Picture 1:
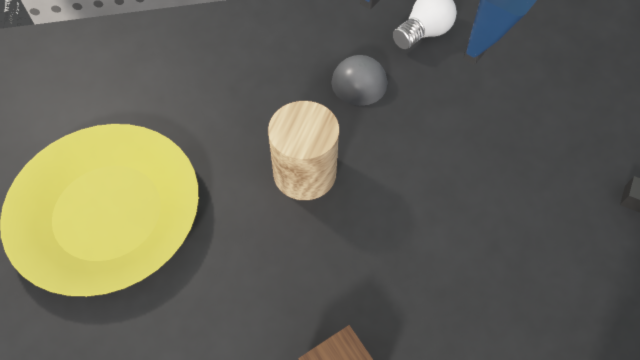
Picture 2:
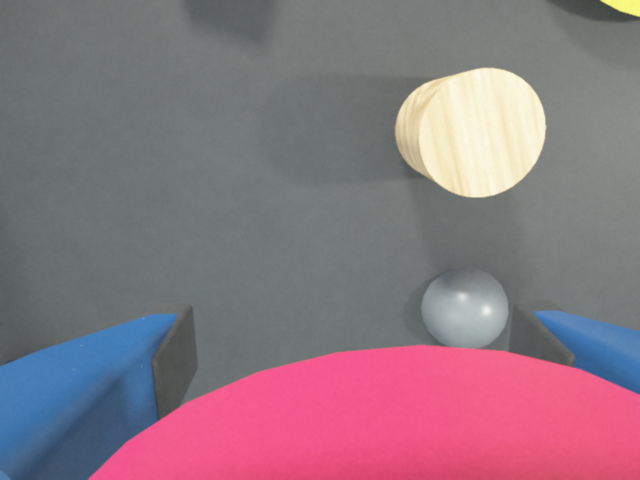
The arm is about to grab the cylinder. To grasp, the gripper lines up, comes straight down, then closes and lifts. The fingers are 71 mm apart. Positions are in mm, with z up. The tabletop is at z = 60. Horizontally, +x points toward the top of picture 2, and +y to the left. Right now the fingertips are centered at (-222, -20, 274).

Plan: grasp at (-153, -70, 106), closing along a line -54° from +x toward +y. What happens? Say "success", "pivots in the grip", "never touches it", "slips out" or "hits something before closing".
slips out
